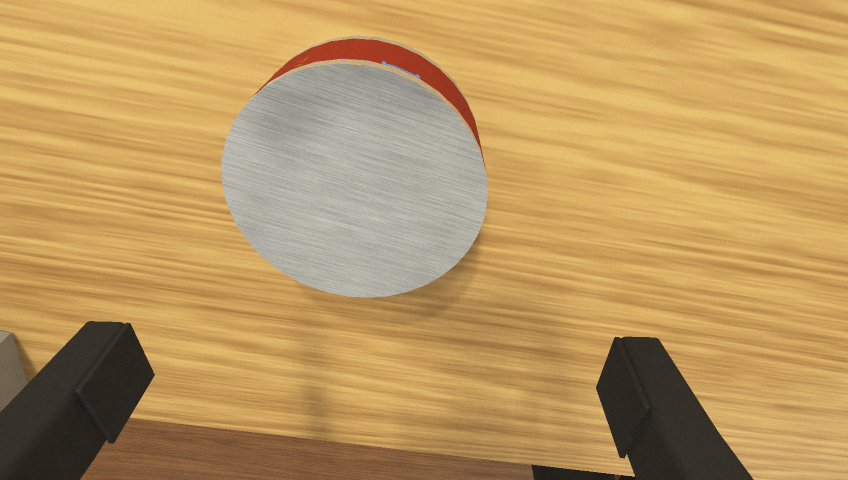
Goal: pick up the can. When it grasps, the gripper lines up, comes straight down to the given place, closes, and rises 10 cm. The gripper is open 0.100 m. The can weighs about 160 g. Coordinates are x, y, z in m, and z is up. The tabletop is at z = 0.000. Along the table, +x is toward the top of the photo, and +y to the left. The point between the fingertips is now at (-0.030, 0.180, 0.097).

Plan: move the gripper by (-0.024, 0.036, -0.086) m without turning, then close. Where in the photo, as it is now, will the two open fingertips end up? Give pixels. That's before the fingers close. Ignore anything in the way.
(183, 224) and (434, 231)

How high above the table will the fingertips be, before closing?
0.012 m

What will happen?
A finger hits the can on the way in.
